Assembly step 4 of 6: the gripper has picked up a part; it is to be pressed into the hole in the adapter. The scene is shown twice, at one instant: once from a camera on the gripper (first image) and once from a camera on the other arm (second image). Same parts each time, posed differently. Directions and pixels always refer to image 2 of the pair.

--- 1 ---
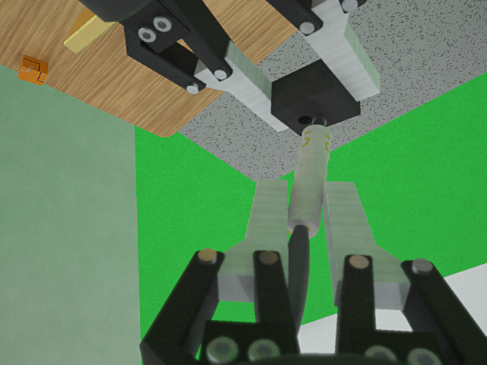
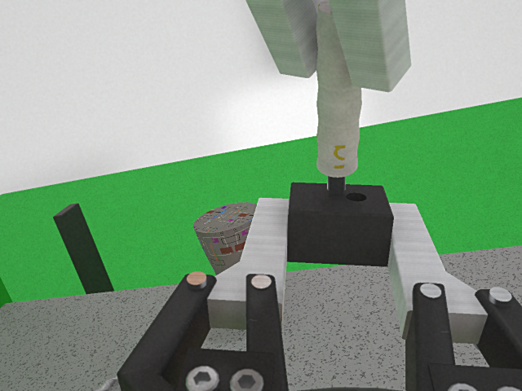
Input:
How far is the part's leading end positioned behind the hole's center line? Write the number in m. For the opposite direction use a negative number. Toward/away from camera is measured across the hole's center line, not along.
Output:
0.001

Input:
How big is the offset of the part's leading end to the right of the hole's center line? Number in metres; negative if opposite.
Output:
-0.006

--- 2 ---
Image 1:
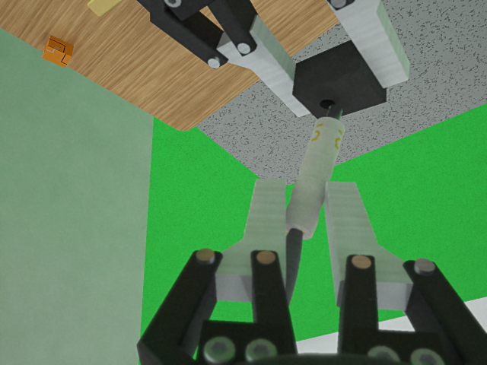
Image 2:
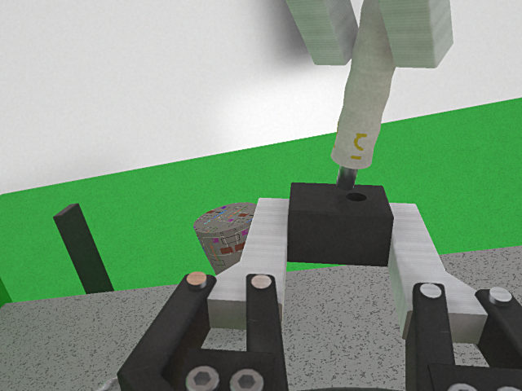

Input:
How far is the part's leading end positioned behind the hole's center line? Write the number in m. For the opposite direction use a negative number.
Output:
0.000

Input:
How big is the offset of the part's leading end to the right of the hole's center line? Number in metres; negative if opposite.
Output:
-0.003

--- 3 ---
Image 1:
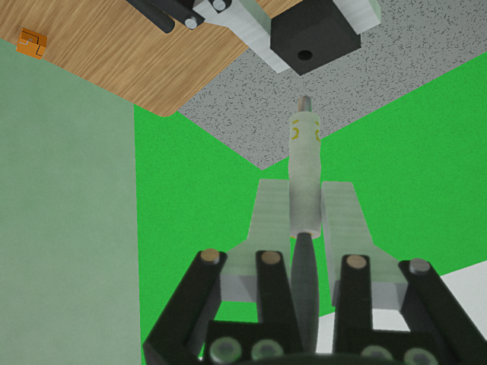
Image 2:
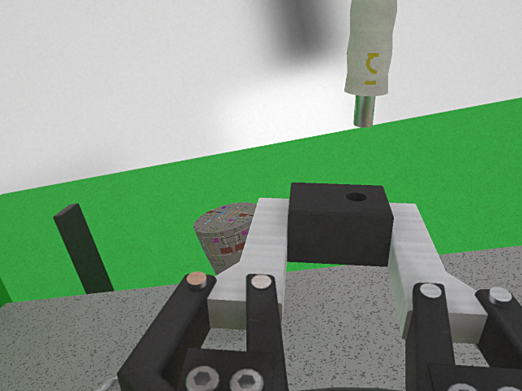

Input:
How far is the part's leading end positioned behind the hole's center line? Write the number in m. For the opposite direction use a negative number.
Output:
0.000

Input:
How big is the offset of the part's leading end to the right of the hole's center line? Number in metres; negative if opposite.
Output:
0.000
